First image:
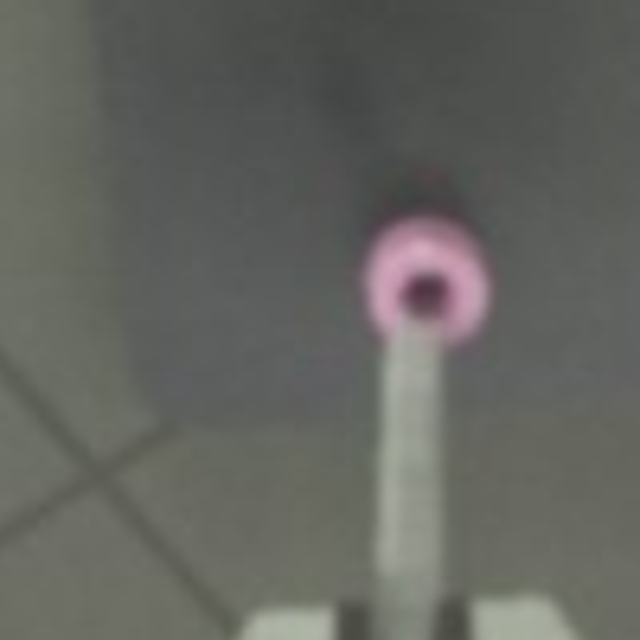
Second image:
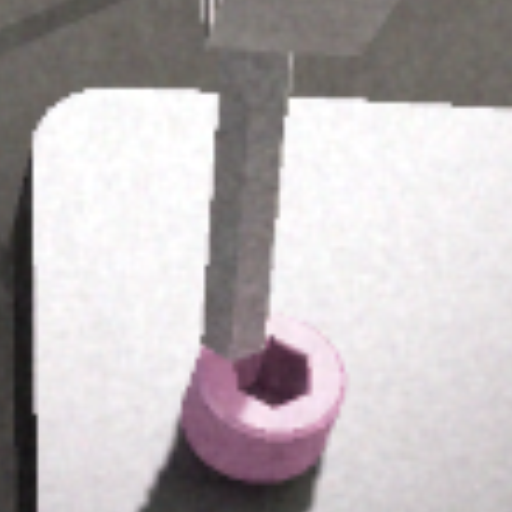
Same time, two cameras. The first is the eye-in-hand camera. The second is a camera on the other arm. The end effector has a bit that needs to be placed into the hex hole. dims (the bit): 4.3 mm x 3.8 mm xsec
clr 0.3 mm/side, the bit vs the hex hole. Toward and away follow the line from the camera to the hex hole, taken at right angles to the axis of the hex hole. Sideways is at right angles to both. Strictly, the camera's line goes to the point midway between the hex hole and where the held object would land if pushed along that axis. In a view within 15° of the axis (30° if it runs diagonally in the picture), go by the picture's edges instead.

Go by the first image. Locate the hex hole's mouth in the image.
(428, 298)

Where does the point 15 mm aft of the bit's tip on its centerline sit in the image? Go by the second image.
(247, 176)

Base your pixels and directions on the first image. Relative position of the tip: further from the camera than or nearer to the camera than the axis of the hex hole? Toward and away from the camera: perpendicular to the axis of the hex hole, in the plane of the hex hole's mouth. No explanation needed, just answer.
Further

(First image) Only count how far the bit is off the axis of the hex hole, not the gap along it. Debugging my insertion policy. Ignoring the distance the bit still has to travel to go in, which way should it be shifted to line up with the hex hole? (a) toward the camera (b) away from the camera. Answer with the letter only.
a

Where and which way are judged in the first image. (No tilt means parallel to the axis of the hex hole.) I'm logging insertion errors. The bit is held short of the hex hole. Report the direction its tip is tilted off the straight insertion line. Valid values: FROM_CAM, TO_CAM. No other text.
TO_CAM

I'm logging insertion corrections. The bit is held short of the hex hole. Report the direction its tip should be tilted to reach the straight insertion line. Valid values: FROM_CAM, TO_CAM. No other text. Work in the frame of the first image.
FROM_CAM

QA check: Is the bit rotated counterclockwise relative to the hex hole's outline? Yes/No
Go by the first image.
No

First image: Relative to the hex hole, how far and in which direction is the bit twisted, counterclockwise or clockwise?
It's twisted 10° clockwise.

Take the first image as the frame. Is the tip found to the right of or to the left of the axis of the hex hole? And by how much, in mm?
1.4 mm left

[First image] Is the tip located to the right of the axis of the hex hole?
No

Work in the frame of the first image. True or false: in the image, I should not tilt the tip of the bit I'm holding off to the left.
False

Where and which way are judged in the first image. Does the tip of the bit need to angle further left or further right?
Further left

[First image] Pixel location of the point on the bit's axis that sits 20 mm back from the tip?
(410, 499)

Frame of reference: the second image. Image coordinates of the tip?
(234, 335)

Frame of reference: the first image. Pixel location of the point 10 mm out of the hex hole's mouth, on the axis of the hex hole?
(433, 356)

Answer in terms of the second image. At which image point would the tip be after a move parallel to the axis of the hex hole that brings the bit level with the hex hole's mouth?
(228, 351)

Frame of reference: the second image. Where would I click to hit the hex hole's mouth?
(272, 372)

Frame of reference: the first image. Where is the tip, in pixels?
(413, 339)

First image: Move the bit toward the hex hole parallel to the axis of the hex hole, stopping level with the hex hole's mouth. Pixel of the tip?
(413, 329)
